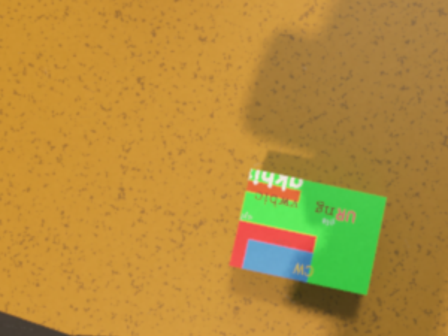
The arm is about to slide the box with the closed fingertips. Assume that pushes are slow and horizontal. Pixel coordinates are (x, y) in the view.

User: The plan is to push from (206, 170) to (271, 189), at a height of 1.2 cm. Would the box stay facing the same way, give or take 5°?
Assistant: No.
